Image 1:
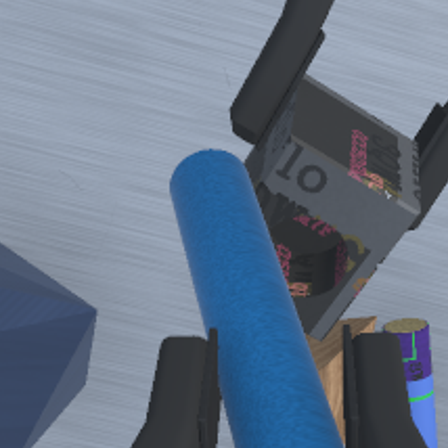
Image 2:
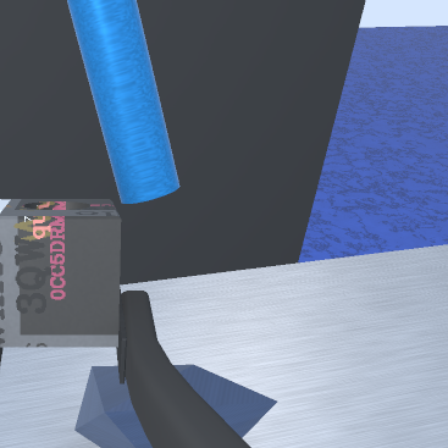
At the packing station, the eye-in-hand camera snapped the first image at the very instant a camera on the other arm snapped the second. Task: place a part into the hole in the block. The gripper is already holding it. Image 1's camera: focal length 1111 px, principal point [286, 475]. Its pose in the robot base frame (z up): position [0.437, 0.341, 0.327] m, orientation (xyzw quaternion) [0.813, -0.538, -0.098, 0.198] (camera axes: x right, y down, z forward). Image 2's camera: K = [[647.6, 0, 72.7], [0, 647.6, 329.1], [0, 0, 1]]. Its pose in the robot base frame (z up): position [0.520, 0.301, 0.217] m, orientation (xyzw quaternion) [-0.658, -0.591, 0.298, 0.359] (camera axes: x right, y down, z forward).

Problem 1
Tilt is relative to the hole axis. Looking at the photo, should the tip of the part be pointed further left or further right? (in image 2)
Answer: It should be pointed further left.
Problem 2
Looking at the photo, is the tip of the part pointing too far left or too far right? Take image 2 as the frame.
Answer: It's pointing too far right.
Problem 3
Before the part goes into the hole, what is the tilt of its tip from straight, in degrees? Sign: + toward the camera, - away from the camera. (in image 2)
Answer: -4.3°
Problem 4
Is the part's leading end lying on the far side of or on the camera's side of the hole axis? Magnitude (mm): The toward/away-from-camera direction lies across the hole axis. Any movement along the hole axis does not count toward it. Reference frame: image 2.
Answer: camera's side, 3.1 mm
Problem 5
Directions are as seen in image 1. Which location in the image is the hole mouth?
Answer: [303, 258]
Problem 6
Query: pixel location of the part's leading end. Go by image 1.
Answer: [209, 185]
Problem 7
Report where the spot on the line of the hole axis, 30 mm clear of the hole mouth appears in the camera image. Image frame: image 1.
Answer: [289, 376]
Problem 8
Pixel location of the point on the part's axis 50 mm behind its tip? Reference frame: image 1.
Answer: [283, 429]
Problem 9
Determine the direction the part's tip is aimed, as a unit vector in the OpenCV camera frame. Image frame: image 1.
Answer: [-0.21, -0.71, 0.68]
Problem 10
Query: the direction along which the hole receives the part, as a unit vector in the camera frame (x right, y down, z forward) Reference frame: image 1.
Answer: [0.07, -0.65, 0.76]
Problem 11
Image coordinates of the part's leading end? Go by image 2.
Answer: [150, 193]
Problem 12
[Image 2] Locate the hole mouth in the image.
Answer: [57, 205]
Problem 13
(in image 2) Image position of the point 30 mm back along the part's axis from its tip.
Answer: [107, 24]
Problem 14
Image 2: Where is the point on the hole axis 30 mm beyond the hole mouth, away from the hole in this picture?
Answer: [55, 36]
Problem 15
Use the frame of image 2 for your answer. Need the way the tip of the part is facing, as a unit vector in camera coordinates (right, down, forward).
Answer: [0.28, 0.89, 0.35]
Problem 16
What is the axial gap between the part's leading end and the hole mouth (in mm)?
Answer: 2.6 mm
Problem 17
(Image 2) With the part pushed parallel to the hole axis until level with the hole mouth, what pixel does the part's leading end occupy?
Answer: [149, 208]
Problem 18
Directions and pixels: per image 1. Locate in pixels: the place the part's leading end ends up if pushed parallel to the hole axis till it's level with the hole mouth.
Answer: [211, 177]
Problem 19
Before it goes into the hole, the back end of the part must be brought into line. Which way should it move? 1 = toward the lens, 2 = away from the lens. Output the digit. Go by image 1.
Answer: 1
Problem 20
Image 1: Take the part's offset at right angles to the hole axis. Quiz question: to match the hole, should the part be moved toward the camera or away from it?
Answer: Away from it
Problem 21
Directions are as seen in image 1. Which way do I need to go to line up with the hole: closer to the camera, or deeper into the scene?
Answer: Deeper into the scene.
